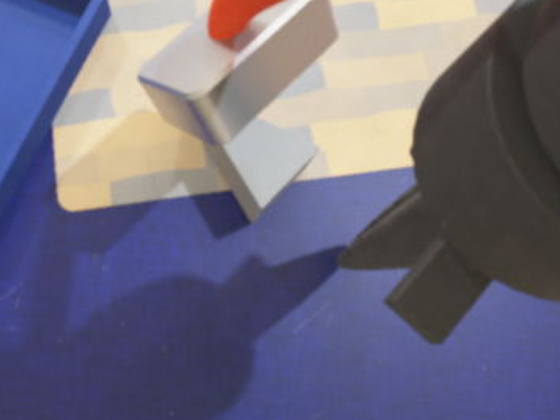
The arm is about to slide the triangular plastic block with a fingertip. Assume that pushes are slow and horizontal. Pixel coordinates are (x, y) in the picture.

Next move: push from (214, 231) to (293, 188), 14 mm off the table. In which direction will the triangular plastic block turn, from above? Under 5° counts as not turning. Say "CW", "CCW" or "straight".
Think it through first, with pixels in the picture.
In the picture, it goes mostly right.
The center of mass is at (250, 156).
The push's line passes below the center of mass.
Pushing right, below the center of mass, turns it counterclockwise.
Answer: CCW
